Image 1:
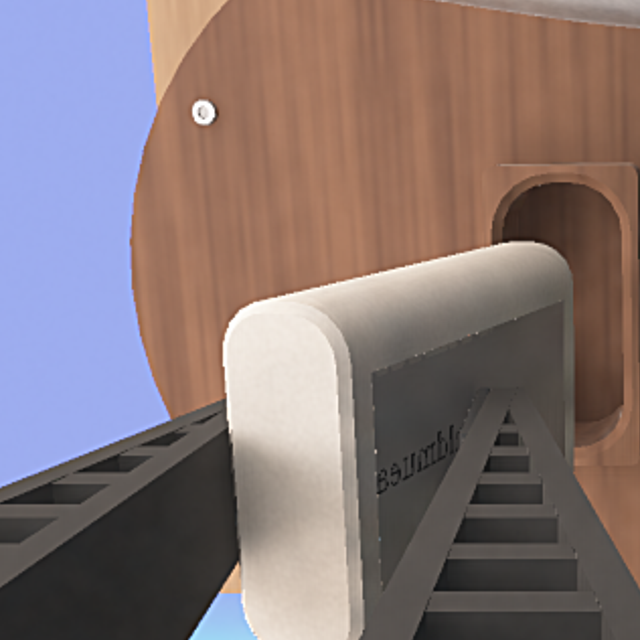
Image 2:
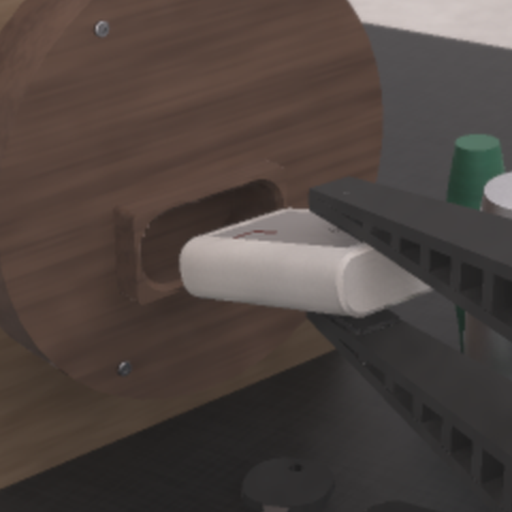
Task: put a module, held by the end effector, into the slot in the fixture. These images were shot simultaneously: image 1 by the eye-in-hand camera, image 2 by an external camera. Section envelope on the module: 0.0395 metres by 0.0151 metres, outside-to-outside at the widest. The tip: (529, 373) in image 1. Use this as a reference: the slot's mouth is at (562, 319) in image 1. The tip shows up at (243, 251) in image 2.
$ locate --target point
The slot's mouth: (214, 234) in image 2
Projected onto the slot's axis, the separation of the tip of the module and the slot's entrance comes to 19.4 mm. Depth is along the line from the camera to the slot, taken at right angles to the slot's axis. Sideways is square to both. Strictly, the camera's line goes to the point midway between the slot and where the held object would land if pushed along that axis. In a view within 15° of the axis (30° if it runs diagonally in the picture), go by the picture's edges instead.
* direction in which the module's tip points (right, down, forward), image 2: [-0.63, 0.03, 0.78]
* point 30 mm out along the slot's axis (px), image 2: (286, 269)
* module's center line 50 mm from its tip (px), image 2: (366, 263)
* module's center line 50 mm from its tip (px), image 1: (361, 456)
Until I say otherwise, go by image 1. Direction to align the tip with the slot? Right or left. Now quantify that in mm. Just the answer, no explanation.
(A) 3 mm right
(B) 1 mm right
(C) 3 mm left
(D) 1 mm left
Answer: A
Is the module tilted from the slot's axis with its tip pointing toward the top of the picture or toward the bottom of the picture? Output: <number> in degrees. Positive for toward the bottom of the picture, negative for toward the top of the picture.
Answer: -1
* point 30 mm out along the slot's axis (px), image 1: (540, 351)
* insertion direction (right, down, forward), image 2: [-0.66, -0.22, 0.71]
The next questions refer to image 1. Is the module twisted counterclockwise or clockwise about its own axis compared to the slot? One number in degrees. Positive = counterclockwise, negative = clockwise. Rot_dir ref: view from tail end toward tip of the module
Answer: -1
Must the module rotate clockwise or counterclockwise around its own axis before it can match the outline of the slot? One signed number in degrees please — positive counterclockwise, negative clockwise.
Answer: 1
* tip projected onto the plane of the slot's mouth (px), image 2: (197, 229)
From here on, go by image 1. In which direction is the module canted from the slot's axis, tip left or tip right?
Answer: right
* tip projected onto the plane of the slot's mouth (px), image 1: (545, 351)
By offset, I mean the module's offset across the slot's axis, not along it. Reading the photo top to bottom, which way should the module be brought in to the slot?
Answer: Toward the top
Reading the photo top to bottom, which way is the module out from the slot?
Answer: Toward the bottom
